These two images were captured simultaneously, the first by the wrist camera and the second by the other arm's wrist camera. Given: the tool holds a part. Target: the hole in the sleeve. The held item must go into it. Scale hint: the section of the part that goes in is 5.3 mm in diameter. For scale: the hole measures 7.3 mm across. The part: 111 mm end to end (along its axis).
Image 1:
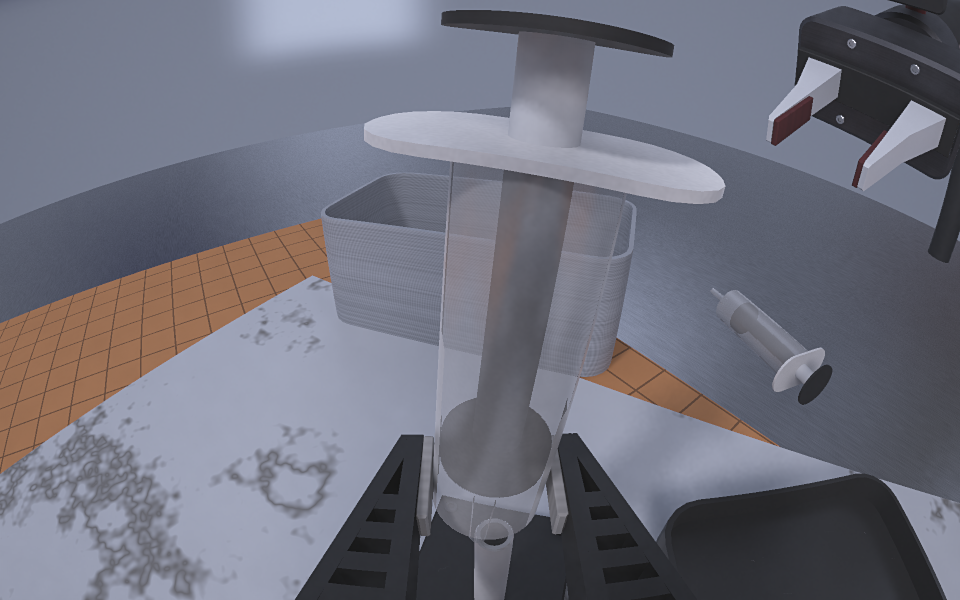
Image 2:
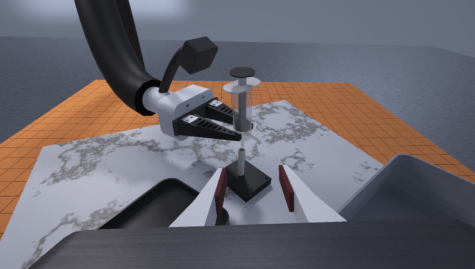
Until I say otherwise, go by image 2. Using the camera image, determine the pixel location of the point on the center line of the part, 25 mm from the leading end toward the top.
(242, 133)
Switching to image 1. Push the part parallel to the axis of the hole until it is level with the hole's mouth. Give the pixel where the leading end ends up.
(477, 539)
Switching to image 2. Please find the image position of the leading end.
(242, 147)
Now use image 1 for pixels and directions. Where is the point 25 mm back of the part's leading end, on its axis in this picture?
(488, 481)
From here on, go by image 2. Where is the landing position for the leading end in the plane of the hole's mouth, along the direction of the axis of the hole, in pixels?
(242, 148)
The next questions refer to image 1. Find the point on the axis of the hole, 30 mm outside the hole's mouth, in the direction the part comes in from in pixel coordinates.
(499, 466)
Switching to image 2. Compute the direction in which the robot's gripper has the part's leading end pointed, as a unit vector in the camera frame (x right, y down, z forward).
[0.02, 0.79, 0.61]
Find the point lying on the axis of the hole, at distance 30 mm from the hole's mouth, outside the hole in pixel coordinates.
(242, 132)
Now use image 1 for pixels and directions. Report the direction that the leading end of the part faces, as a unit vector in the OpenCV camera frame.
[-0.08, 0.85, 0.52]
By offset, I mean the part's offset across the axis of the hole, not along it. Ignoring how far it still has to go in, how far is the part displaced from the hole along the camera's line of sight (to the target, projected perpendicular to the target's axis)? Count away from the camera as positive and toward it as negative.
-2 mm
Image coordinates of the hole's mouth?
(494, 533)
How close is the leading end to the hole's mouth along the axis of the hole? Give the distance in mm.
2 mm
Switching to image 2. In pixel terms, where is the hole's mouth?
(241, 150)
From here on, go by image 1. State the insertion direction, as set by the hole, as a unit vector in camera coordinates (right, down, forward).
[0.00, 0.86, 0.52]
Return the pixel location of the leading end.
(477, 535)
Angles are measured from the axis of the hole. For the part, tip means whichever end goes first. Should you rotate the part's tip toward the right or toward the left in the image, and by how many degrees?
Toward the right, 5°
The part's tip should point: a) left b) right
b
